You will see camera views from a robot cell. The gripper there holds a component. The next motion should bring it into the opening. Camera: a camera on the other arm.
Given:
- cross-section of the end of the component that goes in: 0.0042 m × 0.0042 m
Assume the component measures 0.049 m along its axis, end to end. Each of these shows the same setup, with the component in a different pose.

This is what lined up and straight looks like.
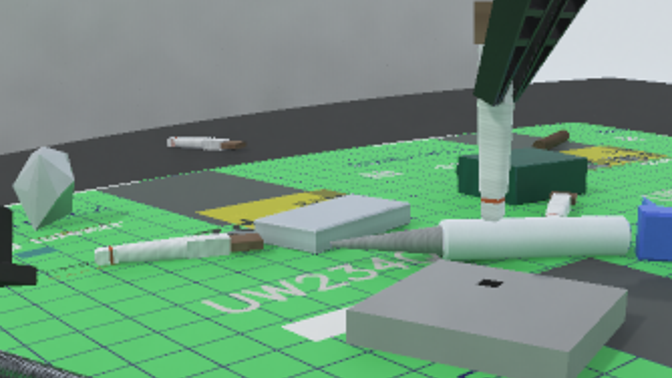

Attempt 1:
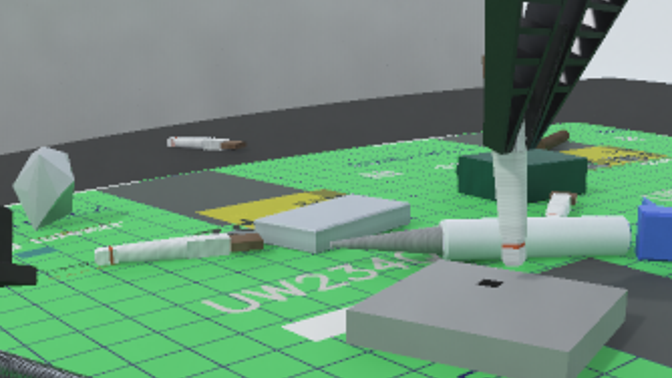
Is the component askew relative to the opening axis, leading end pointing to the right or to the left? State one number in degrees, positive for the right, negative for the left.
5
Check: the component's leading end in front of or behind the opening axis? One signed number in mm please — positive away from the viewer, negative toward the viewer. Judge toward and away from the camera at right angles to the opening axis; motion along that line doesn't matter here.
4.6
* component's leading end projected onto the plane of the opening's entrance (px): [513, 279]

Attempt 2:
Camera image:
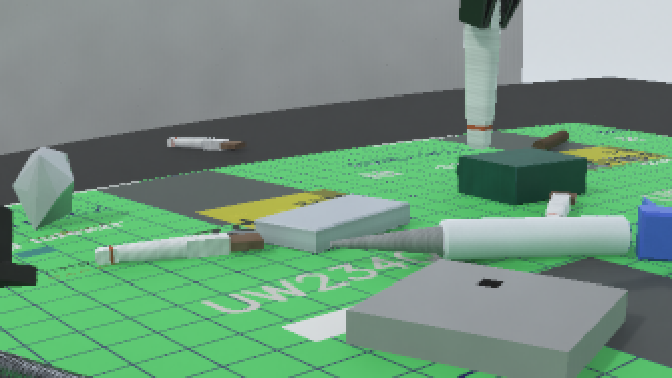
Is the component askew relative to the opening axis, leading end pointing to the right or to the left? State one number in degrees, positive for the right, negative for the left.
-1
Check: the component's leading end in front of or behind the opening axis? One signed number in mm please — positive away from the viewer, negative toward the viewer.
1.4
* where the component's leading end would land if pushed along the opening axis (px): [474, 280]

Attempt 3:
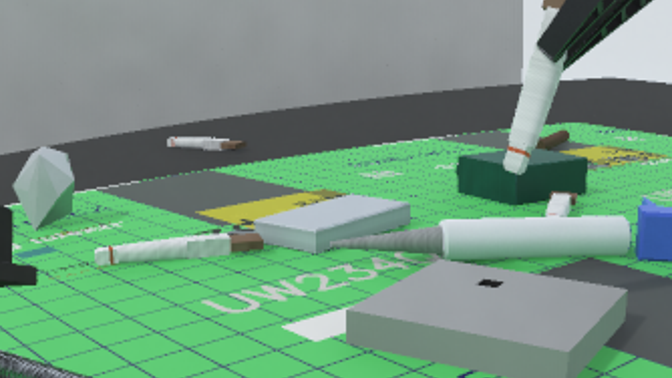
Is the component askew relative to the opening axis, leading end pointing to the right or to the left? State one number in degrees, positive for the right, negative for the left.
-16
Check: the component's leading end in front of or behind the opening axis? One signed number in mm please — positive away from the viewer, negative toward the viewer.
5.0
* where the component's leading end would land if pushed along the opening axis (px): [508, 278]

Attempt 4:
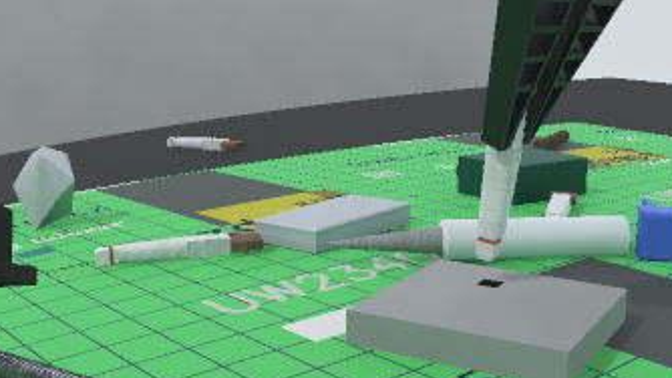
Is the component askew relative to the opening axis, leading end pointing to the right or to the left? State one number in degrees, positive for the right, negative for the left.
-7
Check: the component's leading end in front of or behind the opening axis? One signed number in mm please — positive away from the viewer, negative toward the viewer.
2.0
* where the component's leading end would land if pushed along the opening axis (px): [485, 280]
